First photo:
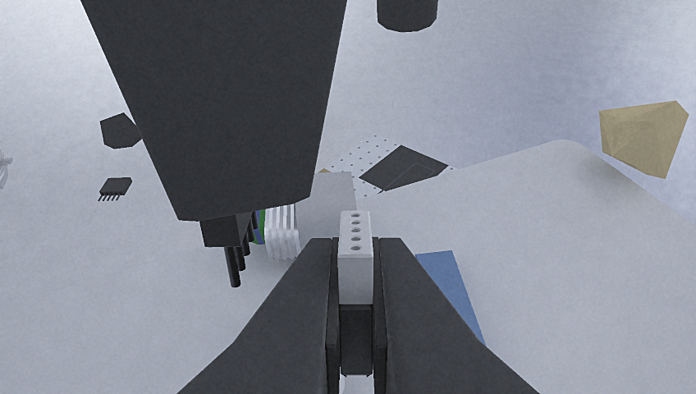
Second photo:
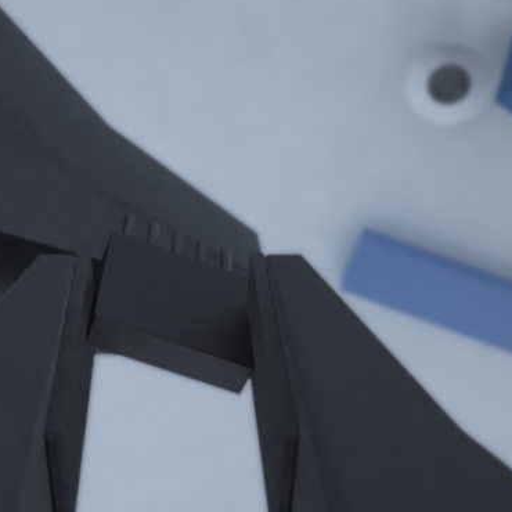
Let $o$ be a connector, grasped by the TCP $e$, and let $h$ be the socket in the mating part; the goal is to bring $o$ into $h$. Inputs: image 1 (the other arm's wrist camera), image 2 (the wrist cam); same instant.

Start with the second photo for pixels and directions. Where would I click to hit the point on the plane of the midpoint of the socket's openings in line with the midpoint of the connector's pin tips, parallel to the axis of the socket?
[176, 228]

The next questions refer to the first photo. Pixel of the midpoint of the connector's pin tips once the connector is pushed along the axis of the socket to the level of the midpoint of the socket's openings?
[246, 262]

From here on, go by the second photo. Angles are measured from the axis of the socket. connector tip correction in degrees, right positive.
-9

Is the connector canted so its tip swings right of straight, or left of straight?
Right

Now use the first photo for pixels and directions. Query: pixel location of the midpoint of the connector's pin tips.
[245, 253]

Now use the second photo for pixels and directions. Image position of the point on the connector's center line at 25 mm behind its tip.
[168, 355]

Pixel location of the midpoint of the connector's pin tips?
[178, 234]

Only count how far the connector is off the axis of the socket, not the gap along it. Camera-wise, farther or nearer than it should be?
Nearer

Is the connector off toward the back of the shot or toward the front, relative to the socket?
Toward the front

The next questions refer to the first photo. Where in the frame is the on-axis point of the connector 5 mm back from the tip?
[241, 225]

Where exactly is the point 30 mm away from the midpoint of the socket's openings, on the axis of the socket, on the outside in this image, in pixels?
[353, 50]

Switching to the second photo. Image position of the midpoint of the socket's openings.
[209, 331]

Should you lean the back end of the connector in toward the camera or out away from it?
away

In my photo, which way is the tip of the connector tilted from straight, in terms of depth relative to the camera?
Away from the camera

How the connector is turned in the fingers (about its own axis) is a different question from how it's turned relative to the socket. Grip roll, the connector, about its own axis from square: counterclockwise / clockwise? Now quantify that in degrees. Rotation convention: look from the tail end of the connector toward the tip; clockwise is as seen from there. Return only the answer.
Clockwise, 21°

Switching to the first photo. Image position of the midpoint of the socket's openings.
[355, 229]

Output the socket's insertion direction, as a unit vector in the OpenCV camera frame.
[0.01, 0.94, 0.34]

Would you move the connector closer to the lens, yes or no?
No

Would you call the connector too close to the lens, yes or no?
Yes

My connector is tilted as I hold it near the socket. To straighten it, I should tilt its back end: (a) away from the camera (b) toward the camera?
a
